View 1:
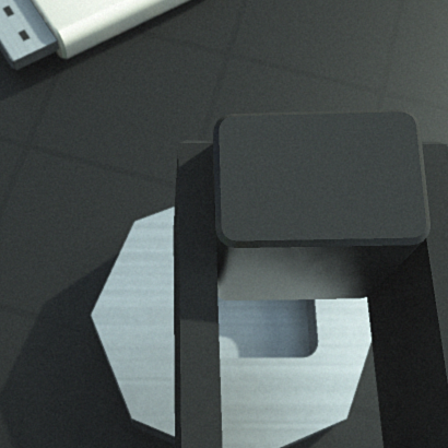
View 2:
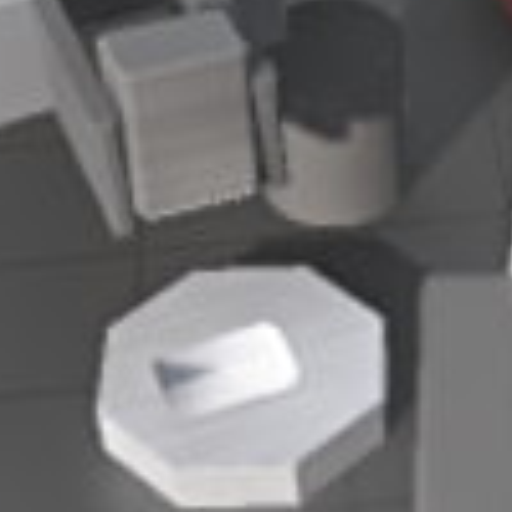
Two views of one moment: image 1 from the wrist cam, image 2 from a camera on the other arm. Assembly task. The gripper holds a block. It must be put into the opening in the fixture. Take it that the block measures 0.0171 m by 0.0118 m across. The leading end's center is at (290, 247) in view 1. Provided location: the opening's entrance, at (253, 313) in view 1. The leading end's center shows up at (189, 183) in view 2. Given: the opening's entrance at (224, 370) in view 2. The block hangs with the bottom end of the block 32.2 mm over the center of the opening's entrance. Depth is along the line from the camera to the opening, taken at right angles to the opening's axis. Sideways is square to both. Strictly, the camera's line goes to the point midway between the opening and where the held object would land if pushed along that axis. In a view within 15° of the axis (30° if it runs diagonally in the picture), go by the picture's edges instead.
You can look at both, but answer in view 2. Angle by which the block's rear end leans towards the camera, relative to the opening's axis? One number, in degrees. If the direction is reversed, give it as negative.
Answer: -6

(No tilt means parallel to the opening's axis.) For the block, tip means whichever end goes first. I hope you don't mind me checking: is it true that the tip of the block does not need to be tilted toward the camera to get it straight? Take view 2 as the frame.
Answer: Yes

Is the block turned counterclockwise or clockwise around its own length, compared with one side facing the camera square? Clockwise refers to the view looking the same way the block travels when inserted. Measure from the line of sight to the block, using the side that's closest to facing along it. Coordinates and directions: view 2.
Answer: counterclockwise
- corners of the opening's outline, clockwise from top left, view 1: (189, 270), (312, 270), (319, 357), (191, 357)
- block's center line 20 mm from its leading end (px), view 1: (318, 179)
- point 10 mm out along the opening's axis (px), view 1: (262, 291)
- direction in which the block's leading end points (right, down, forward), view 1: [0.05, 0.27, 0.96]
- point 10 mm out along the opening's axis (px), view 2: (215, 319)
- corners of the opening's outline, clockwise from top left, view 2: (147, 360), (271, 321), (303, 381), (176, 422)
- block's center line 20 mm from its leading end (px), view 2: (172, 47)
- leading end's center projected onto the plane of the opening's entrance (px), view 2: (219, 360)
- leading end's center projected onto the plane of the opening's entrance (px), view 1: (253, 328)
